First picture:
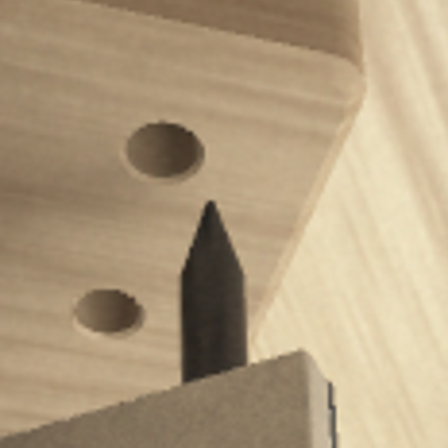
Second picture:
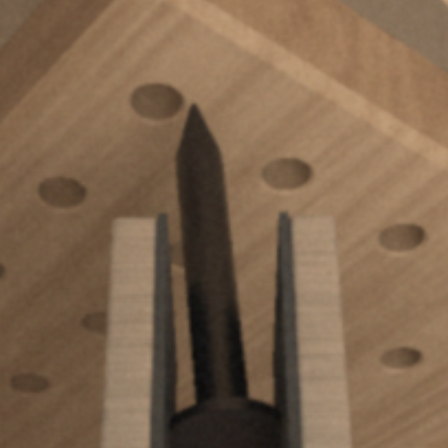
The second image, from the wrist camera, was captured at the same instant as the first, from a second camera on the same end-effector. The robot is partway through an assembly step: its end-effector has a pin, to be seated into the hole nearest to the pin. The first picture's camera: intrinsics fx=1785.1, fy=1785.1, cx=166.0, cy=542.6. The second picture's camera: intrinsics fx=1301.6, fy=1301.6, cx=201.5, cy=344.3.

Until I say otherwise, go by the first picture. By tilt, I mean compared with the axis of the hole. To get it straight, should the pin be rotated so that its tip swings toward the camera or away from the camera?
Away from the camera

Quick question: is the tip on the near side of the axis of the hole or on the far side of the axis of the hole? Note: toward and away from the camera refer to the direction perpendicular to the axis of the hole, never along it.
Far side

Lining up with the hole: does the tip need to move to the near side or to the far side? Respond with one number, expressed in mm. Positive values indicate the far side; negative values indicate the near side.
-2.5

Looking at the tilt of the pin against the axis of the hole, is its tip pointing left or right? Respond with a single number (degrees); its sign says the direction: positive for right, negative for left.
-0.3

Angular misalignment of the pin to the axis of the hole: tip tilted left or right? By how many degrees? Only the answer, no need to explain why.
Left, 0.3 degrees
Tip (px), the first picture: (210, 204)
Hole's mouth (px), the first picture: (162, 154)
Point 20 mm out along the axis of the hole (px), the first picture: (162, 386)
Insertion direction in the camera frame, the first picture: [0.00, -0.82, 0.57]
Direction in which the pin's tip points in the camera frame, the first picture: [-0.01, -0.86, 0.51]
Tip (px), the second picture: (193, 105)
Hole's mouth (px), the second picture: (156, 104)
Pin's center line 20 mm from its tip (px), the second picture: (210, 279)
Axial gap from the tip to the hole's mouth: 2.1 mm
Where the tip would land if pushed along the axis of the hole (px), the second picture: (193, 89)
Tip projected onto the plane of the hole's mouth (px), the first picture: (210, 181)

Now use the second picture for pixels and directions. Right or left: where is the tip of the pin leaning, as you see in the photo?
left

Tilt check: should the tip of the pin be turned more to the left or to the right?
right
